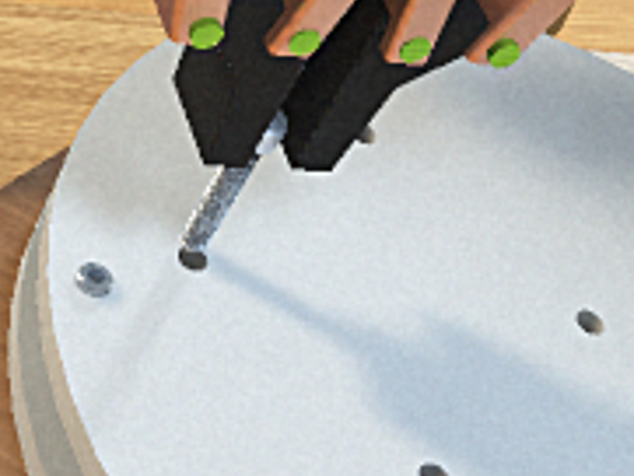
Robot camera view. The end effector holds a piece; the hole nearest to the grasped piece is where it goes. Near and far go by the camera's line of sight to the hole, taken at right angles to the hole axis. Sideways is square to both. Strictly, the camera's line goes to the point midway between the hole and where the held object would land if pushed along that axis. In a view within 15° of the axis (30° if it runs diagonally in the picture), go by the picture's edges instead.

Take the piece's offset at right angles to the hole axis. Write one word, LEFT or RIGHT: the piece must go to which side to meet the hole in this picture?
RIGHT

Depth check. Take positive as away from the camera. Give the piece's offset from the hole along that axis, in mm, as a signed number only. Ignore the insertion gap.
+2.0

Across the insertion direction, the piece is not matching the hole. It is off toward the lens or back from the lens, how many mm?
Back from the lens, 2.0 mm.
